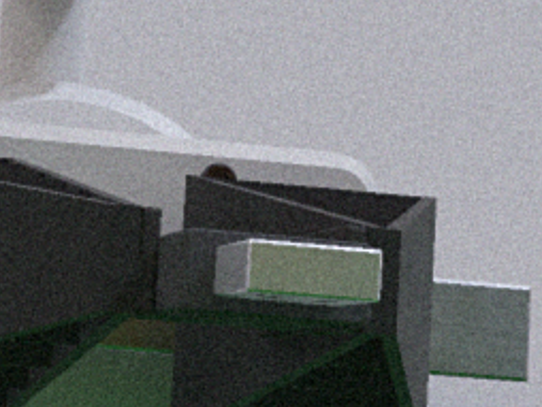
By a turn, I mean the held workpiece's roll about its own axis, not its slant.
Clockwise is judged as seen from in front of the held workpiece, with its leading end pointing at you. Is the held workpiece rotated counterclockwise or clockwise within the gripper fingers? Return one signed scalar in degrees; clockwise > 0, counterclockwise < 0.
0.0
